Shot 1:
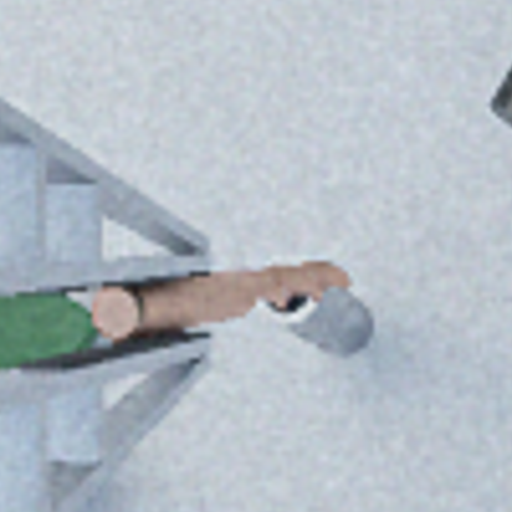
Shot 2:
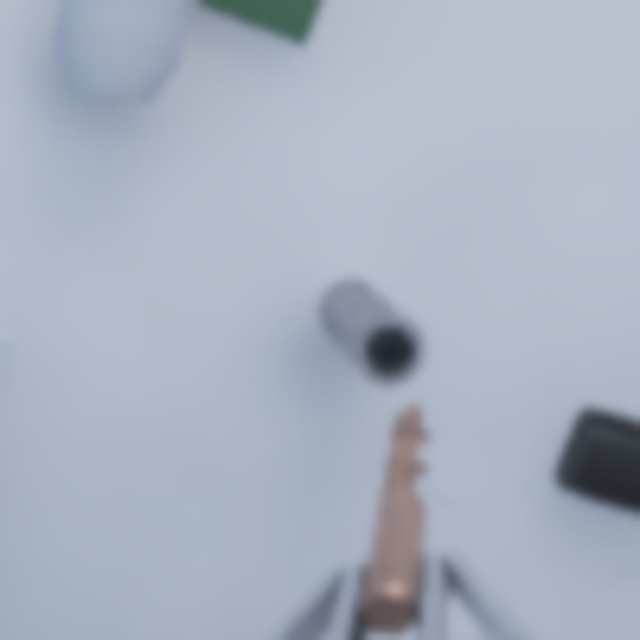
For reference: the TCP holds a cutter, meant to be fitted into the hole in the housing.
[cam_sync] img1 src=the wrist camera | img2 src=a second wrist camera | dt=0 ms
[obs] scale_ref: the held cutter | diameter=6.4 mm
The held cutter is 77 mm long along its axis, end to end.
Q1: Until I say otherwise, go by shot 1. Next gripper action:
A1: Swing the cutter's rear end 3 degrees right and 14 degrees up in the image, pivoting on its leading end. Move the cutter 10.3 mm left. Then guide it straight in.
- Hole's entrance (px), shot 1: (286, 289)
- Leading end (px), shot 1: (334, 277)
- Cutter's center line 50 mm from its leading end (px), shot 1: (214, 297)
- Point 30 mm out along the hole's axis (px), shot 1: (225, 248)
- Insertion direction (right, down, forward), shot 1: [0.30, 0.24, 0.92]
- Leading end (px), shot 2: (413, 421)
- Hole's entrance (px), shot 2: (389, 350)
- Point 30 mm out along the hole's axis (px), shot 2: (432, 394)
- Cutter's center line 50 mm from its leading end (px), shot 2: (399, 529)
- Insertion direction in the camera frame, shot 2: [-0.25, 0.01, 0.97]
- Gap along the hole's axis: 7.4 mm
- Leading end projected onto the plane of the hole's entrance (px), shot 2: (403, 409)
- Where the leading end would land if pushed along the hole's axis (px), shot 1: (346, 286)
